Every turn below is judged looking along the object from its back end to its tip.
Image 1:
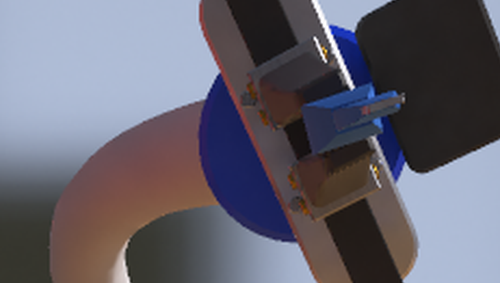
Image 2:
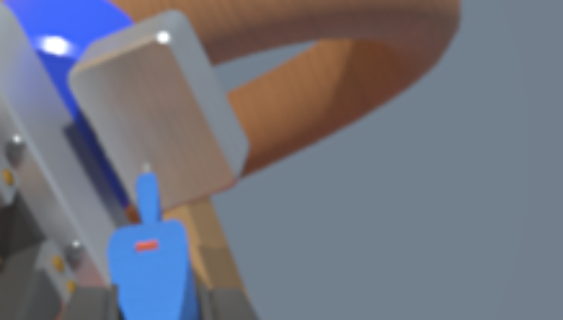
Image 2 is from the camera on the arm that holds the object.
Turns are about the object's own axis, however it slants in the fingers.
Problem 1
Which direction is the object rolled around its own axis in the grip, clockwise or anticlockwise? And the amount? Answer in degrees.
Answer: 9.8° anticlockwise
